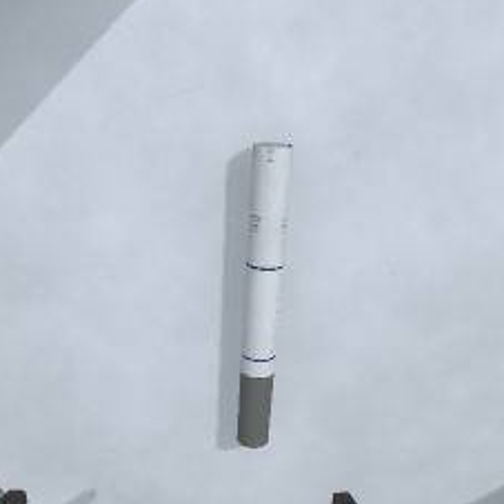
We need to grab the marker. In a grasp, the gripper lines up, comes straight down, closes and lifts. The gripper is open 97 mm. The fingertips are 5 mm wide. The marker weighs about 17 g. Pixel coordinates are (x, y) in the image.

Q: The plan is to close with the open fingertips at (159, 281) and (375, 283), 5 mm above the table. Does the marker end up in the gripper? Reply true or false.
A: true
